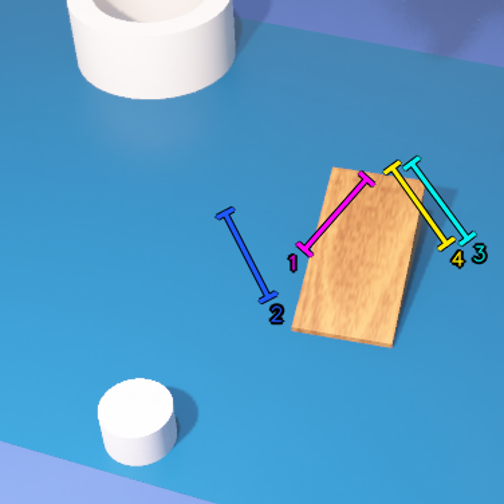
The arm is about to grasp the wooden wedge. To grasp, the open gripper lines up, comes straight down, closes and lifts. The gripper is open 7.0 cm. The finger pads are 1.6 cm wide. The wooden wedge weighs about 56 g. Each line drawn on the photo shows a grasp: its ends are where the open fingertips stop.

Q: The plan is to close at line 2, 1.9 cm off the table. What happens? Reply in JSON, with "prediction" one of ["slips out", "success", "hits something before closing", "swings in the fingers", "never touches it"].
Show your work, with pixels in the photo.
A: Open fingertips: (225, 213) and (268, 297)
Way in: clear.
Between the pads: nothing. They close 3.3 cm to the side of it.
Answer: {"prediction": "never touches it"}
